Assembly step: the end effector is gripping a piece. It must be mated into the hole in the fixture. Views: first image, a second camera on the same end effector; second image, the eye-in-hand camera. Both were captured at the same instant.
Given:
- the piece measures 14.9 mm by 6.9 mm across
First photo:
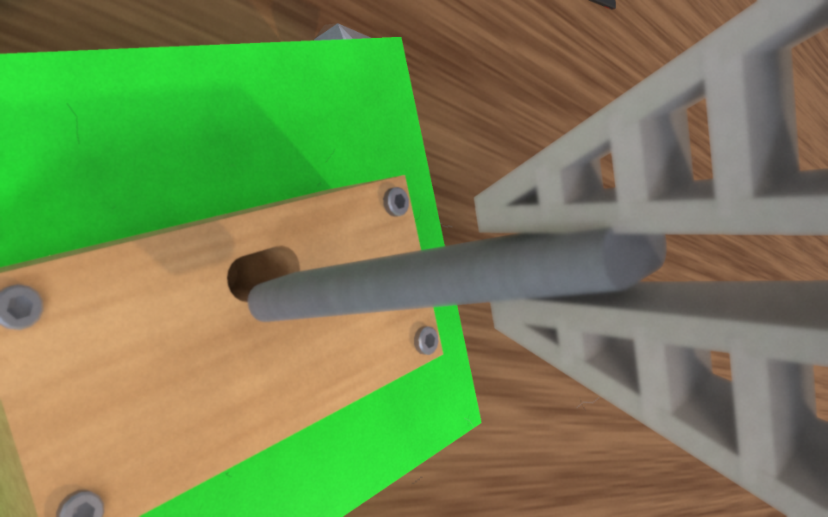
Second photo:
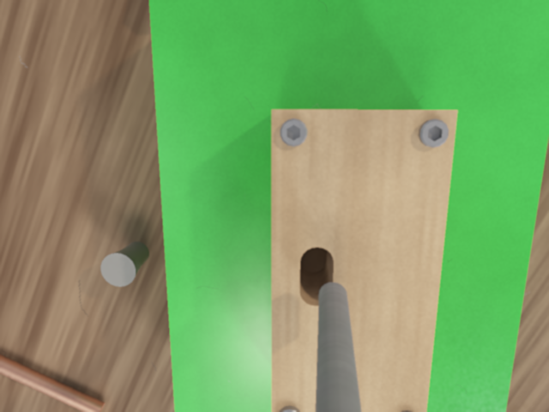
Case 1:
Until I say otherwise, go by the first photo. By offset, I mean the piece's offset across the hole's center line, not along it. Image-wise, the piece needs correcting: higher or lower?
Higher

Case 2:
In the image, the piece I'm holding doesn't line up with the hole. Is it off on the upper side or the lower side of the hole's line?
lower

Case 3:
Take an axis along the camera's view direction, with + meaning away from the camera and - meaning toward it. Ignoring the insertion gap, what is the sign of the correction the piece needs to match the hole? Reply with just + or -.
+

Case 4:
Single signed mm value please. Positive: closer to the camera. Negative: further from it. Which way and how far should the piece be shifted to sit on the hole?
-3

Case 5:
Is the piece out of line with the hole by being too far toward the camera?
Yes

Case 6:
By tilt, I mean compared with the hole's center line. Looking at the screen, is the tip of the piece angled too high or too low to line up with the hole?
Too low
